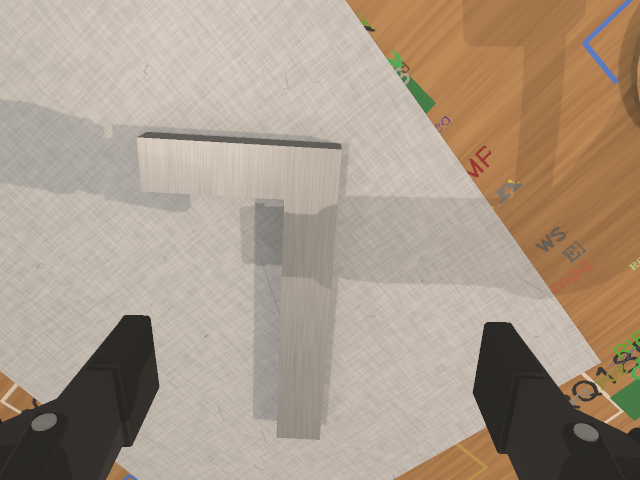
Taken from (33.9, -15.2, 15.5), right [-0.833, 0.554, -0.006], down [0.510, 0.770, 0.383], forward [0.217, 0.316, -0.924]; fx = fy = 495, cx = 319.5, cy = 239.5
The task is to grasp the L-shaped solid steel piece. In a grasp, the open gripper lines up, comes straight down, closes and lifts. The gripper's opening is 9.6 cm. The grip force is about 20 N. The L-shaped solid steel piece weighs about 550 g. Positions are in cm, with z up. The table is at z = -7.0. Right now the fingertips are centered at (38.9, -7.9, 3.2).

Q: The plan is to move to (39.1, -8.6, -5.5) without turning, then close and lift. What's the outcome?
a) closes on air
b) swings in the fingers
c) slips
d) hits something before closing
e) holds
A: a

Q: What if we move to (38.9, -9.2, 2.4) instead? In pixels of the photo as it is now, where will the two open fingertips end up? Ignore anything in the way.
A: (138, 308) and (451, 314)

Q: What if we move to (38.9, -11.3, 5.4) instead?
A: (32, 306) and (438, 314)

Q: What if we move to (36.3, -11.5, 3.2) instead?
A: (141, 213) and (505, 220)
